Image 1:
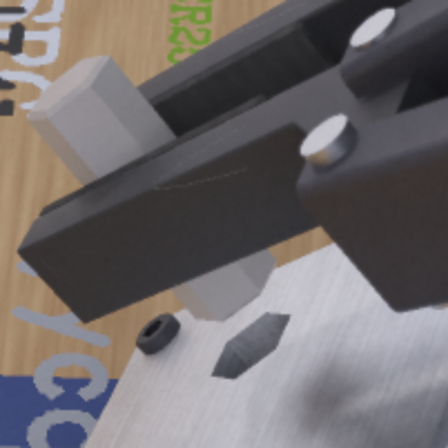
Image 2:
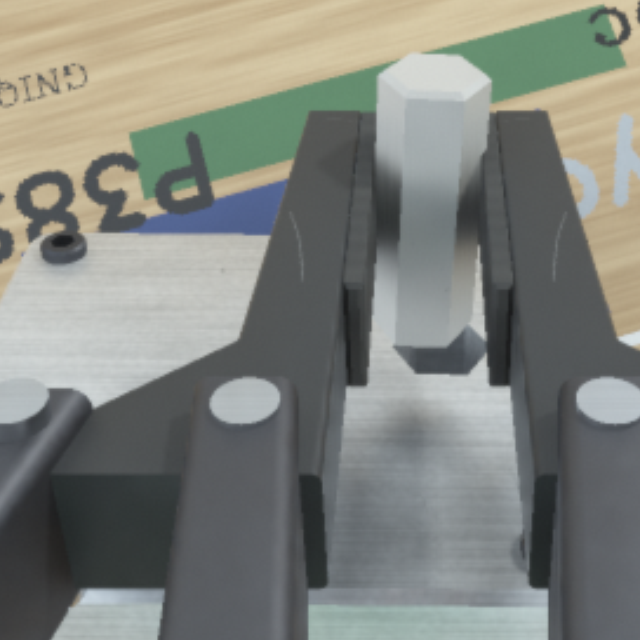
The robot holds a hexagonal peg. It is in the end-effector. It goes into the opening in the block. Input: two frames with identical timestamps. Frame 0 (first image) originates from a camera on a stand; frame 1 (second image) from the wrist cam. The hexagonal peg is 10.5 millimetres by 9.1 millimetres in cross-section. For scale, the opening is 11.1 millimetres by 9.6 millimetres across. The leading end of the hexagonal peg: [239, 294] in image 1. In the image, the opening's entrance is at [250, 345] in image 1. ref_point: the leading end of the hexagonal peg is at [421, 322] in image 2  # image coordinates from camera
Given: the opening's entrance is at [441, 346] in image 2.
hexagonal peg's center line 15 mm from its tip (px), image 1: [150, 186]
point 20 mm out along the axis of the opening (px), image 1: [133, 212]
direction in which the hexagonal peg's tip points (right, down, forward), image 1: [0.62, 0.71, 0.35]
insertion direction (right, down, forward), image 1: [0.63, 0.68, 0.37]
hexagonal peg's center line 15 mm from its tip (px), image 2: [428, 199]
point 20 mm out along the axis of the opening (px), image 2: [445, 192]
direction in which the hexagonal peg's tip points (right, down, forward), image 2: [-0.05, 0.86, 0.50]
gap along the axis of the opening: 7.5 mm
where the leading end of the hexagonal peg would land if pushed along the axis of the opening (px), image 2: [420, 379]
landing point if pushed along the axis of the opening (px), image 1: [283, 344]

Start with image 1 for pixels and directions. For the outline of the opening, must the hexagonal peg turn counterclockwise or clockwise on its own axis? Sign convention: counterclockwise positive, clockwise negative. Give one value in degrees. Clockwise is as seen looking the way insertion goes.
0.0

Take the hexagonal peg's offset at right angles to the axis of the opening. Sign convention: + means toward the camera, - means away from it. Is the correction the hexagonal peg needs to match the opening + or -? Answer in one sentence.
The correction is -.

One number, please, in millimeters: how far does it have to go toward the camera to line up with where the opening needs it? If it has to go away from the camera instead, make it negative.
-5.4 mm

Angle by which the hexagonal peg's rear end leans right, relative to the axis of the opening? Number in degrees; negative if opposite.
+1.4
